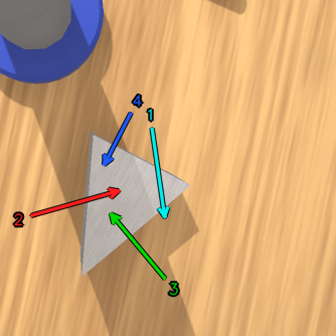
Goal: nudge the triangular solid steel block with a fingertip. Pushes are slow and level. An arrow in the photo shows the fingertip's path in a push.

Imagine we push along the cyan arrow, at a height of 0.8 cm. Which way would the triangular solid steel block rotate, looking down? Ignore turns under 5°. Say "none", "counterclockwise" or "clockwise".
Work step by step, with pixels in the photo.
The push goes from (152, 128) to (164, 216).
In the photo, it goes mostly down.
The center of mass is at (118, 192).
The push's line passes right of the center of mass.
Pushing down, right of the center of mass, turns it clockwise.
Answer: clockwise
